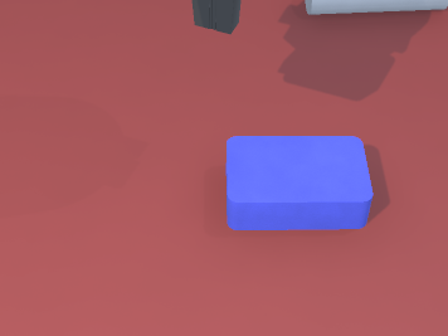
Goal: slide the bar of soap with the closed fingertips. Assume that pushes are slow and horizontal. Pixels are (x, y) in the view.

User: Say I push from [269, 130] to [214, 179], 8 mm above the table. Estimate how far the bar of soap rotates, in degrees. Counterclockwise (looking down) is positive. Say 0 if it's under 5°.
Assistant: 29
